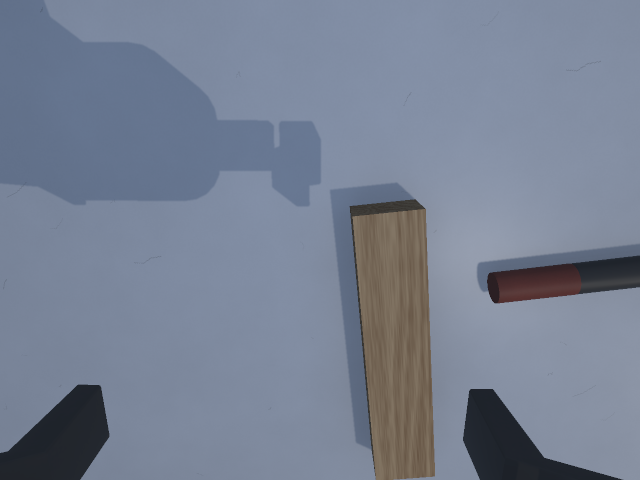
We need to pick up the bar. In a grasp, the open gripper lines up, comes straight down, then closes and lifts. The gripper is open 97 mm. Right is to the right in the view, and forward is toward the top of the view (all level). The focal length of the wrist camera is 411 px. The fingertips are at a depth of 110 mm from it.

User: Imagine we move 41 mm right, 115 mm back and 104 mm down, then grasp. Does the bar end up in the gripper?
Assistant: Yes.
